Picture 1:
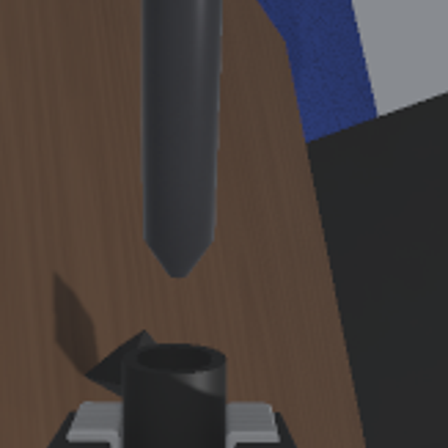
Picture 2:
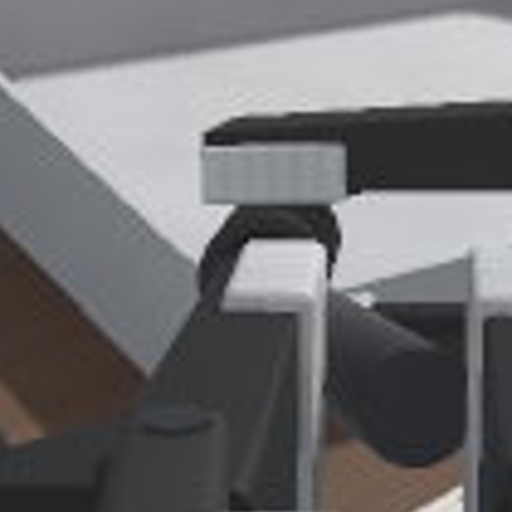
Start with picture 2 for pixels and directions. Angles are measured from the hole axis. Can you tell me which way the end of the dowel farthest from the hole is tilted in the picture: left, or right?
Right
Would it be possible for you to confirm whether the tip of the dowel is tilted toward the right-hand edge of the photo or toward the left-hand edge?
It is tilted toward the left-hand edge.
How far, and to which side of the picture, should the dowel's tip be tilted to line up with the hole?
18° to the right
